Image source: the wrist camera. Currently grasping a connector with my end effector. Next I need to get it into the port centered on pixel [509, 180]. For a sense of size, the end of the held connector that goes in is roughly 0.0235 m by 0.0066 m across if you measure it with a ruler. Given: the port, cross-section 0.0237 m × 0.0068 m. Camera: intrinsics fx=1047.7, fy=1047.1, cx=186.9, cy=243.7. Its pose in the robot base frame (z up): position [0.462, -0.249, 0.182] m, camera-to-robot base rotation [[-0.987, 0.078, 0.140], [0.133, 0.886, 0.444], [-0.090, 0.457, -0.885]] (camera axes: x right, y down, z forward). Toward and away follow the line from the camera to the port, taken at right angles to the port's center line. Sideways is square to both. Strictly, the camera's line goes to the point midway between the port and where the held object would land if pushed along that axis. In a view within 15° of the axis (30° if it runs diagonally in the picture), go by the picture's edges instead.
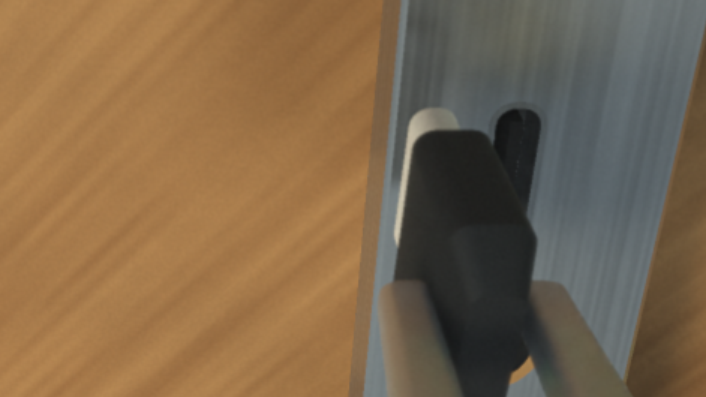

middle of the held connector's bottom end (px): (424, 179)
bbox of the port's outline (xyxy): [480, 108, 540, 247]
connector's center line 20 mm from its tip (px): (452, 261)
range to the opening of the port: 17.1 cm
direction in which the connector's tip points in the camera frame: [0.00, -0.58, 0.82]
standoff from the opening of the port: 12.9 mm
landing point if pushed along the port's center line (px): (414, 146)
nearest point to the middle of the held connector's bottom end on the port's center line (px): (526, 216)

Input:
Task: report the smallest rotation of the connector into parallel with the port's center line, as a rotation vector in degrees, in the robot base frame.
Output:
[8, 4, 0]

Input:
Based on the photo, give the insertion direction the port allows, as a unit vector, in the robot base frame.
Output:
[0.00, 0.00, -1.00]

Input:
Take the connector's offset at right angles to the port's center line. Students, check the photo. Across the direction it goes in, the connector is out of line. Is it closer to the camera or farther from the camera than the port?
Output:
Closer

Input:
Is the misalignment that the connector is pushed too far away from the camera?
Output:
No

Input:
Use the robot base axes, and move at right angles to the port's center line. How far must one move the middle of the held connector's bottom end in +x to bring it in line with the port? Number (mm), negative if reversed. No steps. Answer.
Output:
-14.3

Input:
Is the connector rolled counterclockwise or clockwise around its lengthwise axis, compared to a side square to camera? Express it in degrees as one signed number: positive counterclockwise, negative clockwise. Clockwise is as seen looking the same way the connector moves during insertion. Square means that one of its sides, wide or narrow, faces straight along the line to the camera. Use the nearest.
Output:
-23

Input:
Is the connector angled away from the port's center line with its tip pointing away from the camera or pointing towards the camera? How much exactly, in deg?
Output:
9° towards

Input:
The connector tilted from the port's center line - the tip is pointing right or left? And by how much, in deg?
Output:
1° left
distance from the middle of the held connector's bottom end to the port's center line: 16.0 mm
